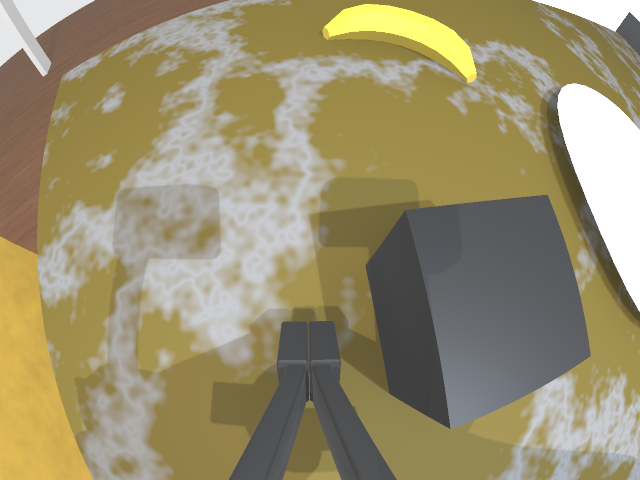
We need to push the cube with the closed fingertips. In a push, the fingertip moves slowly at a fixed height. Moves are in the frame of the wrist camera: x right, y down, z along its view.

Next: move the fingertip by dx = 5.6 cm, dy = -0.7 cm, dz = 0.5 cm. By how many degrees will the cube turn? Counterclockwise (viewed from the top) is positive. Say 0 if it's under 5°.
0
